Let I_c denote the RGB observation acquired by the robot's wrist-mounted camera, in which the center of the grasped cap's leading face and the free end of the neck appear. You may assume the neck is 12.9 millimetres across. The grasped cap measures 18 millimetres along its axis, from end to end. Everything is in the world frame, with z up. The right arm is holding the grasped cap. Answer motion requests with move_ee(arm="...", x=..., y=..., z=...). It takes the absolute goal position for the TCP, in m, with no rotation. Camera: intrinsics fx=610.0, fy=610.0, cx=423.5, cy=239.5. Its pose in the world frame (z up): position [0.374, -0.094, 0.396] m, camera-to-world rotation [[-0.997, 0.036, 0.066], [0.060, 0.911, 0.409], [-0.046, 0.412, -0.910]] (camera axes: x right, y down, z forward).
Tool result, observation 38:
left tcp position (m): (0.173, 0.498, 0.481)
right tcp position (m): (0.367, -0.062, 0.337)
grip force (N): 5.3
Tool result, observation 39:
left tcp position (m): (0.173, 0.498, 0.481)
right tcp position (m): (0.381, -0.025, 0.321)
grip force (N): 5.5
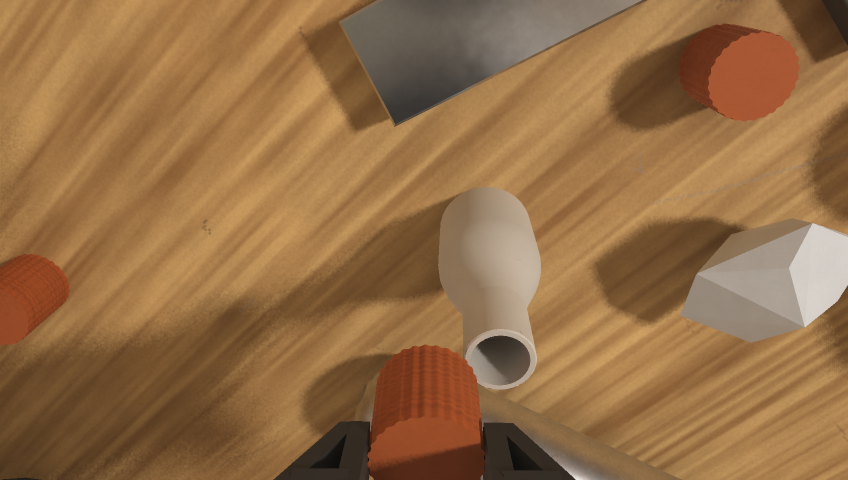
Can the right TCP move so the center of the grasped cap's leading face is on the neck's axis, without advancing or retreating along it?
move_ee(arm="right", x=0.368, y=-0.029, z=0.321)
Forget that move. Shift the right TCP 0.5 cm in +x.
move_ee(arm="right", x=0.386, y=-0.025, z=0.321)
